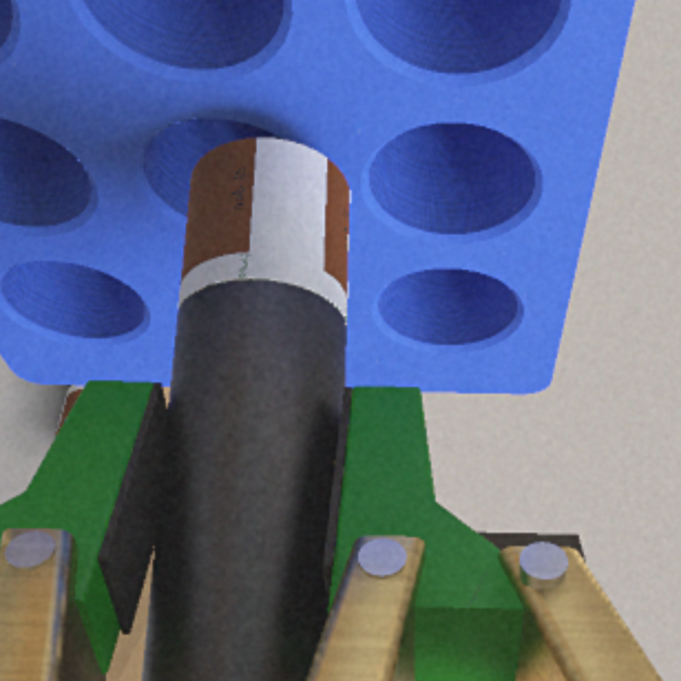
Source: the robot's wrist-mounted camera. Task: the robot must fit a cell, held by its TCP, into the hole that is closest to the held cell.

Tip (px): (271, 189)
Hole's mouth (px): (227, 184)
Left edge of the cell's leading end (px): (190, 178)
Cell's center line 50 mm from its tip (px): (249, 546)
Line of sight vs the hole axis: 51°
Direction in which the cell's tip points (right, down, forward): [-0.01, -0.92, 0.40]
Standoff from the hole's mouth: 6.5 mm
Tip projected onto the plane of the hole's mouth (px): (275, 151)

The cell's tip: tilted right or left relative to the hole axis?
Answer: Left

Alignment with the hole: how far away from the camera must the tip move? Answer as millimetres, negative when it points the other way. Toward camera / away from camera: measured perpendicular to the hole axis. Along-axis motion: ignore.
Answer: +8.3

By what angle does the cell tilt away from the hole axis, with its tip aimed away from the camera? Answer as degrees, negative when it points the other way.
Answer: -1
